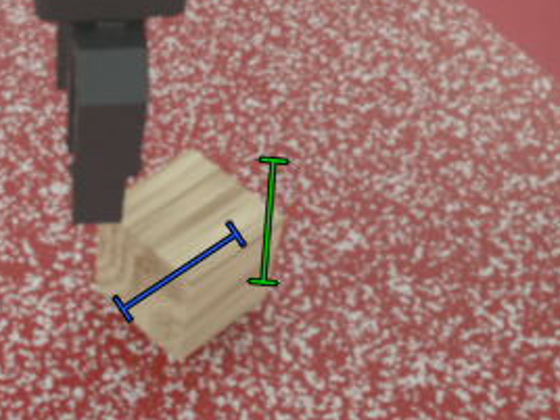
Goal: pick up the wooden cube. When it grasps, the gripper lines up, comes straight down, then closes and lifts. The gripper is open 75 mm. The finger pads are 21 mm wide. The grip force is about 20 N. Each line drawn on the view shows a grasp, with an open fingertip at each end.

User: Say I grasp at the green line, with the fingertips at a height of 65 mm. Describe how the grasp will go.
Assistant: The fingers miss it, and close on air.
